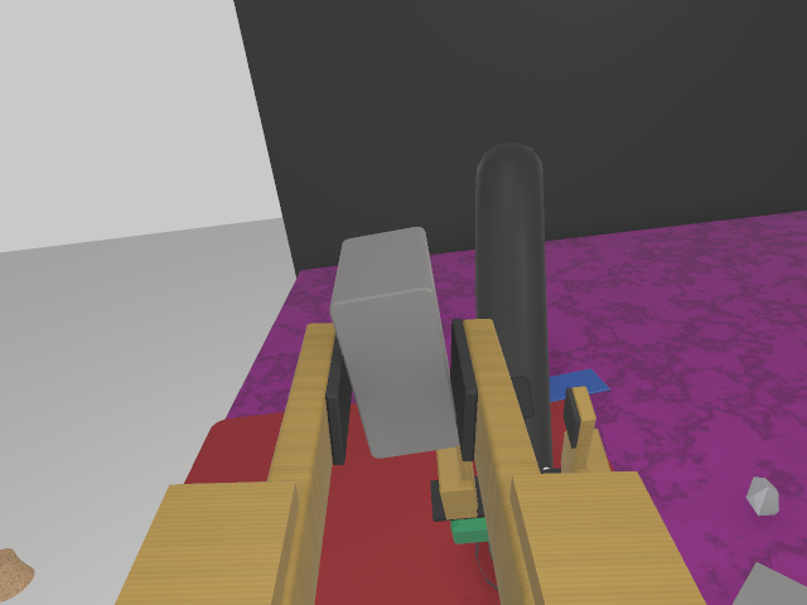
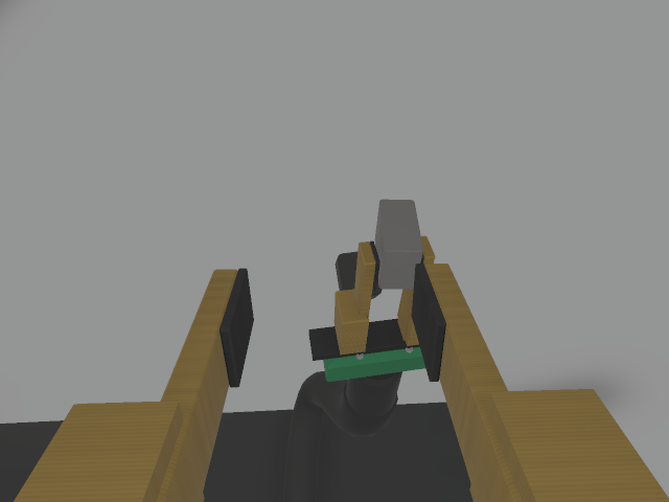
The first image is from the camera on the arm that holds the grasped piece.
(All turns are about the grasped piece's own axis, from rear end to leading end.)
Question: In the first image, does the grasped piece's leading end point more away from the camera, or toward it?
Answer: away
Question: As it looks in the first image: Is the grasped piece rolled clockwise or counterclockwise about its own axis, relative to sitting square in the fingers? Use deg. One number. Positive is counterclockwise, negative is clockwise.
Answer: 9
